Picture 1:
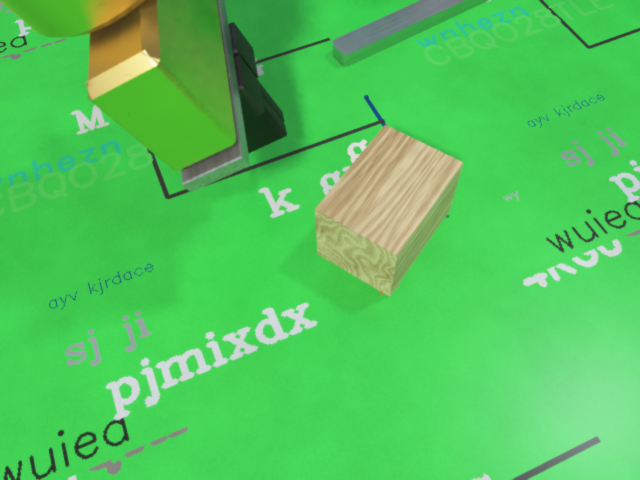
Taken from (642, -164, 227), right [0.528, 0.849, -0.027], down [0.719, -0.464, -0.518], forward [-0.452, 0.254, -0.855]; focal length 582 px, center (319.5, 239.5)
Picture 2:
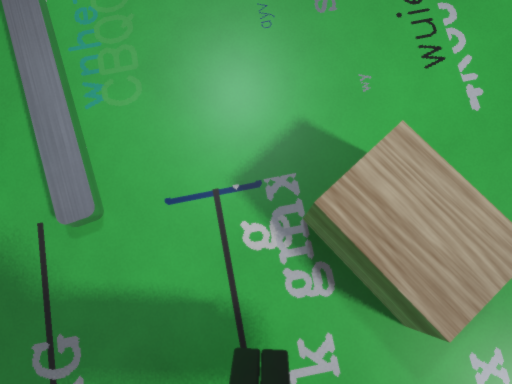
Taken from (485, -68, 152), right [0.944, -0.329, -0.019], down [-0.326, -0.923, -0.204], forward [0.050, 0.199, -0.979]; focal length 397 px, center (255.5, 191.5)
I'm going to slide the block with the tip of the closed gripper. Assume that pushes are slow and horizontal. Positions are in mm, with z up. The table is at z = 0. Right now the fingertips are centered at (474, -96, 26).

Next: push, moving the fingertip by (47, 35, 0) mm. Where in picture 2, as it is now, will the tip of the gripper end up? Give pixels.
(362, 215)

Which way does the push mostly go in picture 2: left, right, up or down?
up

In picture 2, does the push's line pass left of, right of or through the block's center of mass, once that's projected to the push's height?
Left of it

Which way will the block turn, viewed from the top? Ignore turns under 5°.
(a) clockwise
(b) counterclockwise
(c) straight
a
